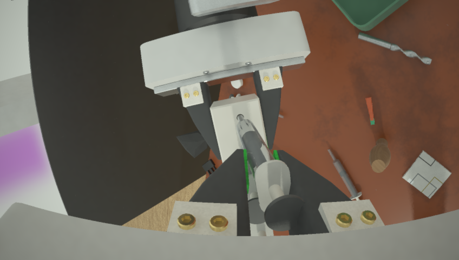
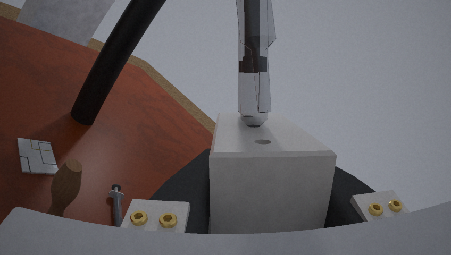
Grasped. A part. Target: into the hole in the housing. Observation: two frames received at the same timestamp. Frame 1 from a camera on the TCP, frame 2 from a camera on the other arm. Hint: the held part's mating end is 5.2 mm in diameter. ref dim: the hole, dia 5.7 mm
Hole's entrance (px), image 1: (240, 117)
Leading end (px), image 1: (240, 117)
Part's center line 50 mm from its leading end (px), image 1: (253, 144)
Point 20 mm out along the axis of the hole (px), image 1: (241, 123)
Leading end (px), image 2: (264, 112)
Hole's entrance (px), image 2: (262, 141)
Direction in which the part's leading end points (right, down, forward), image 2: [0.08, 0.99, 0.11]
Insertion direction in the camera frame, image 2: [0.00, 0.98, 0.21]
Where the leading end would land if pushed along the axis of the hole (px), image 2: (263, 143)
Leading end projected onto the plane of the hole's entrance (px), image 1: (239, 115)

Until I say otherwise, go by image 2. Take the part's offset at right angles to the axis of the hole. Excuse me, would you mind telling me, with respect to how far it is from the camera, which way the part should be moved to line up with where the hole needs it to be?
Farther from the camera

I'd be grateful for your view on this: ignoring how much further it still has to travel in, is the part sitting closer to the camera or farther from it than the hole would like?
closer

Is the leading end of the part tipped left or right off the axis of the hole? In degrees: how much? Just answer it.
Right, 6°

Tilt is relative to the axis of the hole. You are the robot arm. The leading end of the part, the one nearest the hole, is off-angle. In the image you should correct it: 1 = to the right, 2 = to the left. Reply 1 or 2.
2

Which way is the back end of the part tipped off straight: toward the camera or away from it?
The back end is tipped away from the camera.

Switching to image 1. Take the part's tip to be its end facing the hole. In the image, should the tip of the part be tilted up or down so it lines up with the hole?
down

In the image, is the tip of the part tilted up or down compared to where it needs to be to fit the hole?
up
